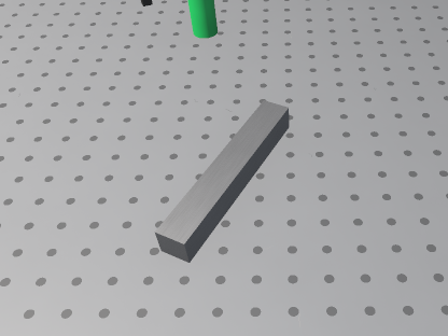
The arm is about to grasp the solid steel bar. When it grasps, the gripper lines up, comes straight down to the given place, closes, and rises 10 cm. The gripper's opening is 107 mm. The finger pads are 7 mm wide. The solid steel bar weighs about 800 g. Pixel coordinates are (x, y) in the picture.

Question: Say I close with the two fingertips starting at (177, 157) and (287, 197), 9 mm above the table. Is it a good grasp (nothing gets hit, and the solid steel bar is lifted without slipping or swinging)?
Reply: Yes.
